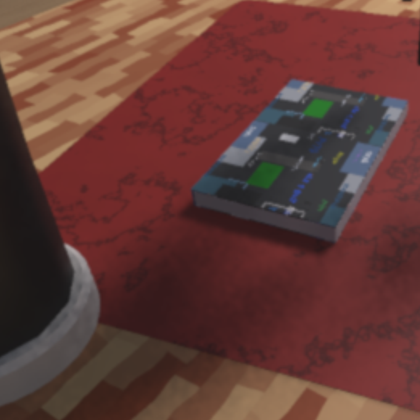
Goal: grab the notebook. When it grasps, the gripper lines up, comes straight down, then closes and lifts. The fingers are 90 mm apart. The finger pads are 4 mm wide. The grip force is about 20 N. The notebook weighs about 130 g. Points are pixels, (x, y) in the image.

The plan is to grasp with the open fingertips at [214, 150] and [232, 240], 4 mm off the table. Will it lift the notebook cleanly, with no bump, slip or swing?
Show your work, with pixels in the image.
Way in: clear.
The fingers overlap it by 8 mm from their tips.
They meet a corner or a slope.
That's too steep for friction to hold.
Answer: No.
